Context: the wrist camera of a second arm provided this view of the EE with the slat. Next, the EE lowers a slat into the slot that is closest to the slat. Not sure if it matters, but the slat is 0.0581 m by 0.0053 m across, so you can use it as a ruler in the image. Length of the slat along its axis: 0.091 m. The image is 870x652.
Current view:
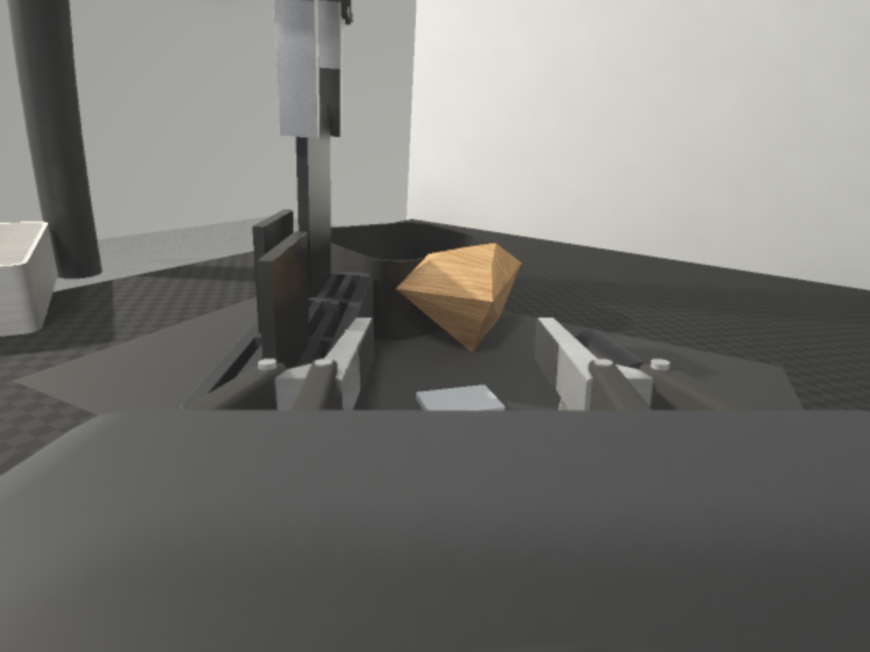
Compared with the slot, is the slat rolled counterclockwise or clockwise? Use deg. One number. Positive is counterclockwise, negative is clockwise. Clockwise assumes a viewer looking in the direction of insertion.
0.0

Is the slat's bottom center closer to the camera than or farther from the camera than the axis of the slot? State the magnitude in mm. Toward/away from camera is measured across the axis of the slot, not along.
Hard to tell from this view: somewhere between 6.0 mm closer and 4.0 mm farther. A closer look or another angle would help.
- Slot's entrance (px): (317, 316)
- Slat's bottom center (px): (317, 282)
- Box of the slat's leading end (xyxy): [300, 268, 331, 298]
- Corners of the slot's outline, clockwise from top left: (322, 300), (331, 300), (312, 336), (301, 335)
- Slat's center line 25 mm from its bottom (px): (316, 236)
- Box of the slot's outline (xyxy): [301, 300, 331, 336]
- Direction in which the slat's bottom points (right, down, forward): [-0.07, 0.93, 0.35]
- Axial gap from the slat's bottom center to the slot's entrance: 20.8 mm
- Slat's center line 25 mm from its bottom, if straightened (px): (316, 236)
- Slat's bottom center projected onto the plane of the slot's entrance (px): (317, 317)
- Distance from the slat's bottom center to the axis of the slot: 1.9 mm
